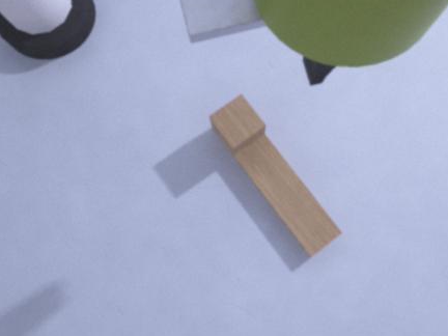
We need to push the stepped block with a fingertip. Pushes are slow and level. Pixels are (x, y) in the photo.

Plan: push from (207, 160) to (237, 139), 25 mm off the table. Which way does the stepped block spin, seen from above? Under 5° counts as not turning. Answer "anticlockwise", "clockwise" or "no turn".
clockwise
